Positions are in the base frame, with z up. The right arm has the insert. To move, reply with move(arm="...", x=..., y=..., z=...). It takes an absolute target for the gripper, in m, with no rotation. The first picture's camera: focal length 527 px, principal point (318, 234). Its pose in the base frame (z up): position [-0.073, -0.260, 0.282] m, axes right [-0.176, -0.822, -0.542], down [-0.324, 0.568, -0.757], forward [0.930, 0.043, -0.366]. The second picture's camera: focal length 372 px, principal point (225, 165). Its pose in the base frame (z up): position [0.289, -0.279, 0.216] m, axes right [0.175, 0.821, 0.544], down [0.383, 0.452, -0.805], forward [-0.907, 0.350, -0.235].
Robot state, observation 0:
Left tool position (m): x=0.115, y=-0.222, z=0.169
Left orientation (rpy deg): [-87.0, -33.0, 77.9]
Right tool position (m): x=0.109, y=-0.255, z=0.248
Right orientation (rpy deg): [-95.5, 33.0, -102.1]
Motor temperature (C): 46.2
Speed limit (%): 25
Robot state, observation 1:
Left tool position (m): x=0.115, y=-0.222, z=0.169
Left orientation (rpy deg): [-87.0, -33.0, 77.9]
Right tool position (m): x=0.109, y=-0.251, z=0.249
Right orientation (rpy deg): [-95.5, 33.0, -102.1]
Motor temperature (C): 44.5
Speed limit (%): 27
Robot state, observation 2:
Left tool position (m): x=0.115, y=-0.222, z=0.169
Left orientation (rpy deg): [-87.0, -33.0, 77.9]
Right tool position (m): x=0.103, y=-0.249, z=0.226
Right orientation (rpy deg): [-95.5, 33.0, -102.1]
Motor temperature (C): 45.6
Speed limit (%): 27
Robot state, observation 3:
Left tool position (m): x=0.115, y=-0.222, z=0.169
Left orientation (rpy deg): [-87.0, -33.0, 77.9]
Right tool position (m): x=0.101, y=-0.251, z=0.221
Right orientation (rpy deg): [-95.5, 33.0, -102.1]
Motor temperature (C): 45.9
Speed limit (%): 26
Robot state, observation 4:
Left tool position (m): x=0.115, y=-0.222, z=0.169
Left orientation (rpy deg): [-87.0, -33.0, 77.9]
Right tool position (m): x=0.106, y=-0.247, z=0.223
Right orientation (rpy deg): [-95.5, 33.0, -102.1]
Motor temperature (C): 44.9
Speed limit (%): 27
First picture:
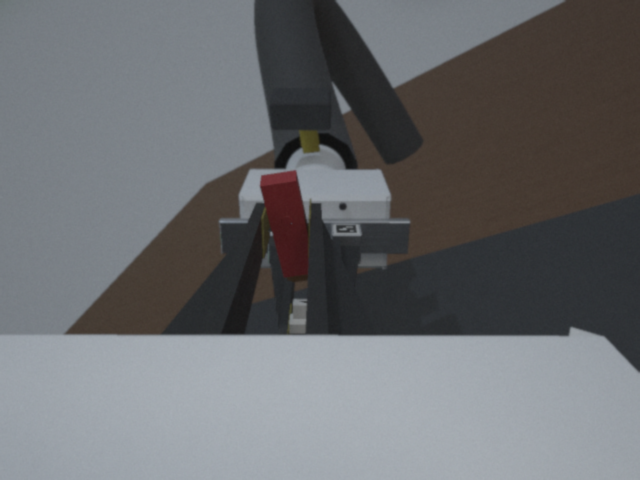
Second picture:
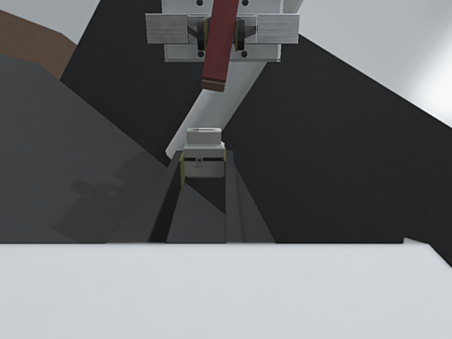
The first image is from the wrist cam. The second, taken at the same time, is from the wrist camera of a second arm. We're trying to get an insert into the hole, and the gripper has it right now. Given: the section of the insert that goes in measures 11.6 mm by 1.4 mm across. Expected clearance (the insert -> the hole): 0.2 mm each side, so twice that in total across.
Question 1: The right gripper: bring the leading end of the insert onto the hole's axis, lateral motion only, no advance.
move(arm="right", x=0.118, y=-0.252, z=0.220)
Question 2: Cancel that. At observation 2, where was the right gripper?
x=0.103, y=-0.249, z=0.226
